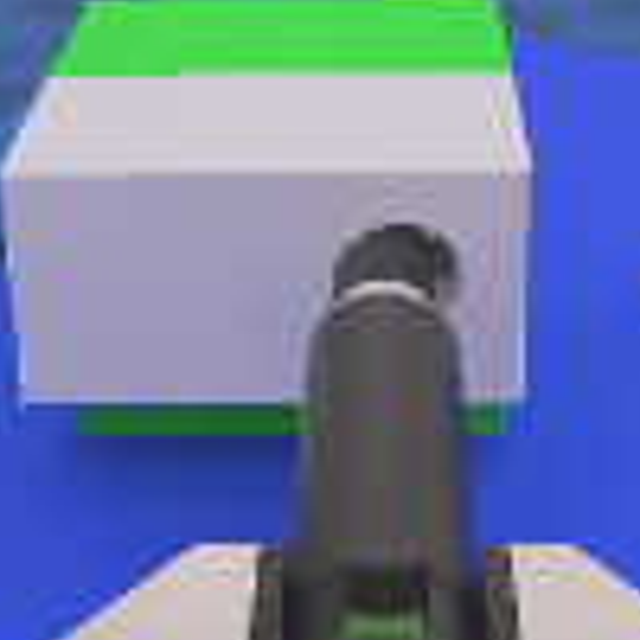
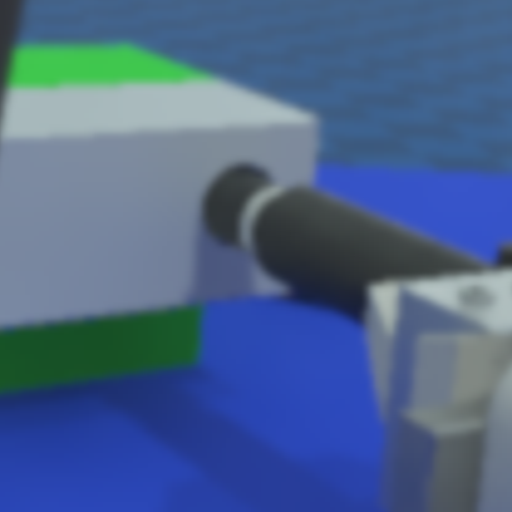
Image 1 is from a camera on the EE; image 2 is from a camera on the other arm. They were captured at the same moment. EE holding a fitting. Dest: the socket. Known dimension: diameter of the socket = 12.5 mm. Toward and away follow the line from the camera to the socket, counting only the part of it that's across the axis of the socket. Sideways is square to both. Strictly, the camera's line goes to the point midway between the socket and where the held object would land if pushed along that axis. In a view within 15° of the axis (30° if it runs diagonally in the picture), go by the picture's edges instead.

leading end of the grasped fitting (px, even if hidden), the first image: (384, 278)
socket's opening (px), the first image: (401, 281)
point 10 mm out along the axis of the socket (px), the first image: (402, 323)
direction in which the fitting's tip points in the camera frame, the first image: [0.00, -0.49, 0.87]
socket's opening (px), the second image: (240, 205)
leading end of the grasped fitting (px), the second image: (230, 203)
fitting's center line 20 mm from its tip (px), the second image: (301, 236)
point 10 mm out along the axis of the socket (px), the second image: (274, 221)
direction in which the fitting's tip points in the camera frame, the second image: [-0.60, -0.21, 0.77]
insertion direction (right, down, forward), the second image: [-0.60, -0.21, 0.77]
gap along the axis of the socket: 0.1 mm
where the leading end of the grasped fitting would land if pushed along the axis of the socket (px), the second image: (230, 203)
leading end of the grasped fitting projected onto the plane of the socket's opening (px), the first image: (384, 277)

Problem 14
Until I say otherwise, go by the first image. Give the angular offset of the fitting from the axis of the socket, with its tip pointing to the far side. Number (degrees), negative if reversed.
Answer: 0

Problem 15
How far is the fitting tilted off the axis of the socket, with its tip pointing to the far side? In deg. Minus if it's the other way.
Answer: 0
